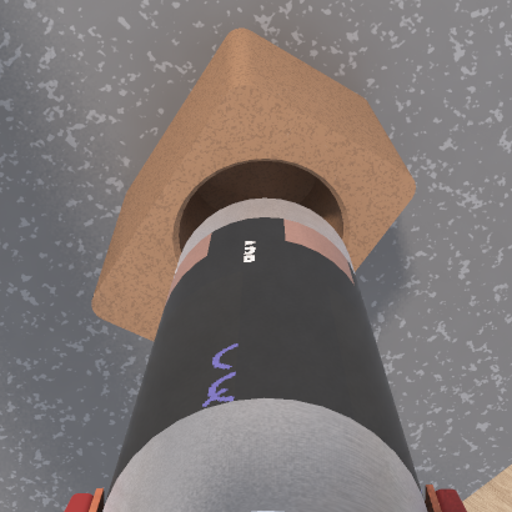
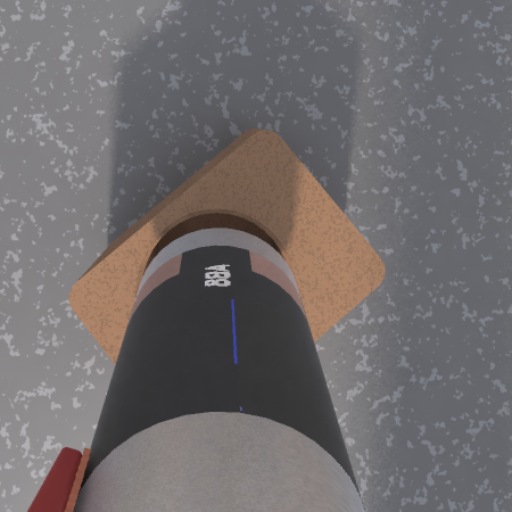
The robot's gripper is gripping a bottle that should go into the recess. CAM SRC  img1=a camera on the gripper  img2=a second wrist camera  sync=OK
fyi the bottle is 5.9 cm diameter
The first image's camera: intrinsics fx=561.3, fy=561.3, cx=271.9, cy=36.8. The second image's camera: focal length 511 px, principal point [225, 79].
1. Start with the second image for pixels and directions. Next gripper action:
Swing the bottle's tail end 11° toward the viewer, pivoting on its leading end. Shift the bottle 0.8 mm to the left and 1.8 mm away from the viewer. Then guide it straight in.
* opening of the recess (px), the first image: [262, 238]
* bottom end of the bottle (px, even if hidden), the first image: [264, 280]
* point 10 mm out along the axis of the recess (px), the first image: [263, 256]
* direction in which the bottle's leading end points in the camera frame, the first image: [-0.01, -0.11, 0.99]
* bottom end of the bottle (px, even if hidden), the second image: [218, 303]
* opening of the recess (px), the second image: [216, 290]
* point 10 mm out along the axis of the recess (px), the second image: [216, 298]
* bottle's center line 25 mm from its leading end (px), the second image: [218, 345]
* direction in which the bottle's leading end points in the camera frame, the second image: [-0.01, -0.11, 0.99]
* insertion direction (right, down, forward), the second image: [-0.01, 0.09, 1.00]
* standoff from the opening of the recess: 20.0 mm
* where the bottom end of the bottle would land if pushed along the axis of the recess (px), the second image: [218, 285]
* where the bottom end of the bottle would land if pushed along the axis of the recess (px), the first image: [261, 242]
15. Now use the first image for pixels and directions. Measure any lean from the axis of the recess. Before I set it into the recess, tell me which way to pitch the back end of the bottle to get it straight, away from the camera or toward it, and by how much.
Away from the camera by 11°
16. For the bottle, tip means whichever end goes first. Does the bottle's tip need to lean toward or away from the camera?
It needs to lean toward the camera.
